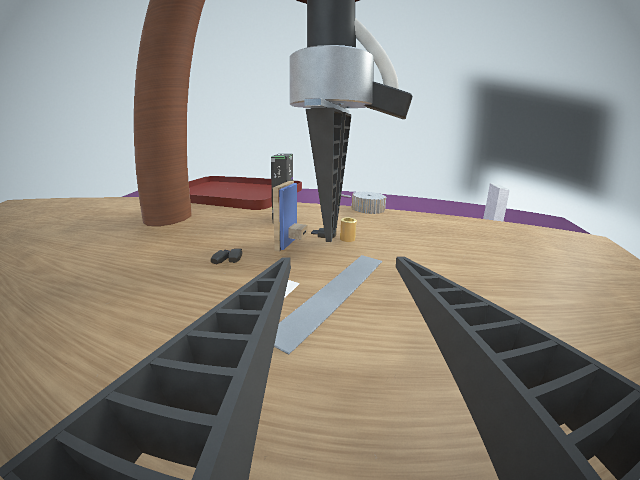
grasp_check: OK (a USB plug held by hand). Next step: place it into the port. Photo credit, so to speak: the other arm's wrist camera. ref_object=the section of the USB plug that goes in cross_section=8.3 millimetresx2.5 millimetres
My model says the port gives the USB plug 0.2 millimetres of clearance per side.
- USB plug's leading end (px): (312, 231)
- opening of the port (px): (304, 232)
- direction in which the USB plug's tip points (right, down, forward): [-0.96, -0.10, 0.26]
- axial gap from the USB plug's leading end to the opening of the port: 9 mm
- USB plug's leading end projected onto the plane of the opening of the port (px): (304, 230)
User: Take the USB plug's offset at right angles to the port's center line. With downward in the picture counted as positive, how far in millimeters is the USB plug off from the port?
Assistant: -2 mm
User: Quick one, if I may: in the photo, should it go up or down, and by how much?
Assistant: Down, 2 mm
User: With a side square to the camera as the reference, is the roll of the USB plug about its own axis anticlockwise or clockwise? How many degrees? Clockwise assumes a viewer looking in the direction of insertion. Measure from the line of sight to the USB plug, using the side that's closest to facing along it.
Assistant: Hard to tell from this view: somewhere between 6° clockwise and 51° anticlockwise. A closer look or another angle would help.
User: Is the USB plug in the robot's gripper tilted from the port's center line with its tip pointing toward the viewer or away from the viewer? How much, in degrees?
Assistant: Can't tell exactly from this view: somewhere between 10° toward and 20° away. A closer look or another angle would help.
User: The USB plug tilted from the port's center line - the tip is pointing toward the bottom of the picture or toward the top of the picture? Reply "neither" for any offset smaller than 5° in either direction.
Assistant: neither
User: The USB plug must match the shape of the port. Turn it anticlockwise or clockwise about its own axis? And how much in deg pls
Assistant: Hard to tell from this view: probably between 45° clockwise and 12° anticlockwise. I'd look again from closer, or from another side.
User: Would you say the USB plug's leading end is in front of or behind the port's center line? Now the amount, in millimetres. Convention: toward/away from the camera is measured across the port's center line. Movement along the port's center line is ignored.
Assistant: Can't tell exactly from this view: somewhere between 10 mm in front and 3 mm behind. I'd look again from closer, or from another side.
